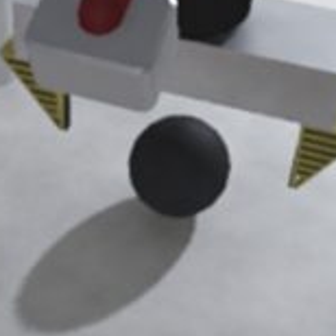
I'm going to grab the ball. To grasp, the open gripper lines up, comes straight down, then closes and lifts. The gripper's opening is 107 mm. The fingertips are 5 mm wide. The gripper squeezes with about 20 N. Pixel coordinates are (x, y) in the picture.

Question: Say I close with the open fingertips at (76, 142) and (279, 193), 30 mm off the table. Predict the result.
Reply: It's held firmly, and lifts cleanly.
